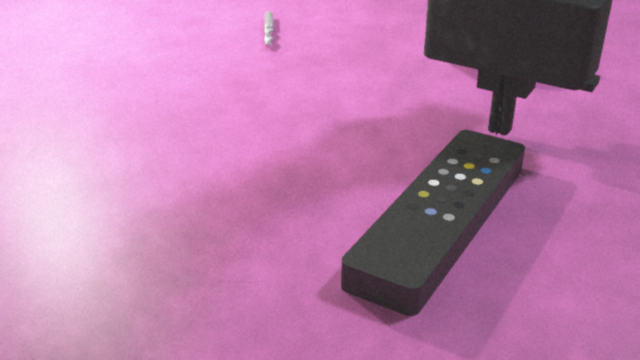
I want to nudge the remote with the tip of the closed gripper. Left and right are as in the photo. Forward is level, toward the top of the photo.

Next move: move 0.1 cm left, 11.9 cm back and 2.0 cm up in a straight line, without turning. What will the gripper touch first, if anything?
The remote
